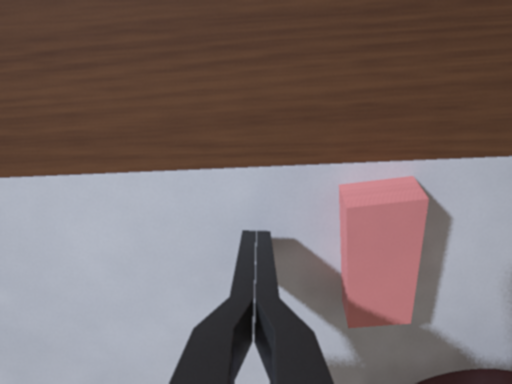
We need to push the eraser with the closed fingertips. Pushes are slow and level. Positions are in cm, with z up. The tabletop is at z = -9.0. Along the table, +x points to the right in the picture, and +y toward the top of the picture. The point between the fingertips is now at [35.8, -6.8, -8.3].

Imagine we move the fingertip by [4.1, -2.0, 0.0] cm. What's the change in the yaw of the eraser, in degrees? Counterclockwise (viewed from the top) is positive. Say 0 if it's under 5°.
26

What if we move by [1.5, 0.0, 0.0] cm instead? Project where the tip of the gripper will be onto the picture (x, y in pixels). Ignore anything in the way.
[301, 253]

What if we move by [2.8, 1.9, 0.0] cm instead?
[347, 208]
